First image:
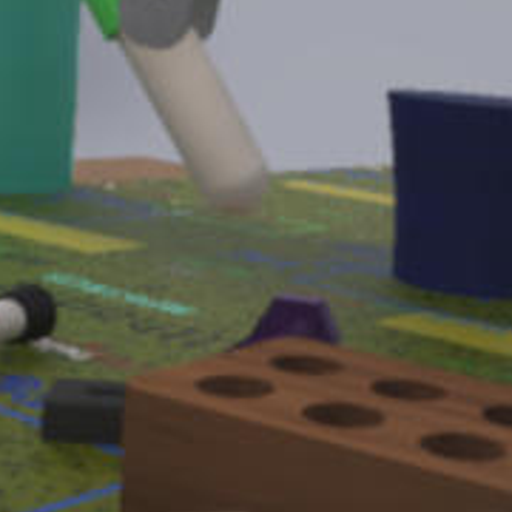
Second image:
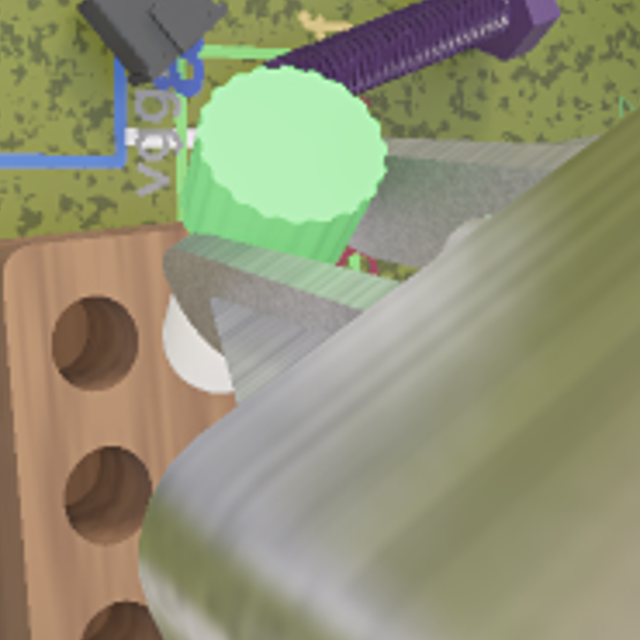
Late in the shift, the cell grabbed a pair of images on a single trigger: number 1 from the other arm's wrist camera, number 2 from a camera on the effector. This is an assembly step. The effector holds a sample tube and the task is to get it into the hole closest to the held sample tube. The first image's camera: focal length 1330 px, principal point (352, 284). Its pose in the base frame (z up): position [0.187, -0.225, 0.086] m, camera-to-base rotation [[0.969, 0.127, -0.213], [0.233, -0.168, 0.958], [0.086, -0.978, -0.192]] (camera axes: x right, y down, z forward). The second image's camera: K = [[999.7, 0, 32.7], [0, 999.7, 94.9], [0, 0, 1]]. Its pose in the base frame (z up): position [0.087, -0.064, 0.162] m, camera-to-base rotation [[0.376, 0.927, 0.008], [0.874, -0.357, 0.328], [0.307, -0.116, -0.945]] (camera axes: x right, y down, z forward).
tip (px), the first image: (250, 208)
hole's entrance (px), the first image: (235, 386)
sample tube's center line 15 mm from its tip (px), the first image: (206, 127)
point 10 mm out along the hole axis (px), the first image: (239, 327)
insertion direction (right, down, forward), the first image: [-0.09, 0.98, 0.19]
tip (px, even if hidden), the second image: (208, 356)
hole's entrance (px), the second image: (95, 343)
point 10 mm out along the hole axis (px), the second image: (122, 352)
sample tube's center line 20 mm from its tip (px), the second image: (237, 281)
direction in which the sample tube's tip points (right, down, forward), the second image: [0.00, 0.59, 0.81]
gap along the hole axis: 29.2 mm
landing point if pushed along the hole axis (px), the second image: (112, 330)
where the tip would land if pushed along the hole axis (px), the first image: (238, 381)
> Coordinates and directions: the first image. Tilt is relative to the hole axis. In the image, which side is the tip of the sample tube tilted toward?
Right
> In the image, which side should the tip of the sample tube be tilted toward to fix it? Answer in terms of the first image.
Left
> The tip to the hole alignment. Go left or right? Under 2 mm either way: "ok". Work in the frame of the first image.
ok
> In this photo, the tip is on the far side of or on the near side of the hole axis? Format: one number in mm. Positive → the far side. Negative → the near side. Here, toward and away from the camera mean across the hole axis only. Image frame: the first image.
3.2
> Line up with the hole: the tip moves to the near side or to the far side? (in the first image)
near side
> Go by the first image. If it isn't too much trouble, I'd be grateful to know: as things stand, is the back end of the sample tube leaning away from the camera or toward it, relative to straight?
Away
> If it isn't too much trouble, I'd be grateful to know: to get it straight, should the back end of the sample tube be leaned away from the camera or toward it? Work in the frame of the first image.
Toward
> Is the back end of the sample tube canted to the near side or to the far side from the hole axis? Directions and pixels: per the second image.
near side
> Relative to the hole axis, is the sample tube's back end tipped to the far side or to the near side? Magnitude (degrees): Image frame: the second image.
26° to the near side
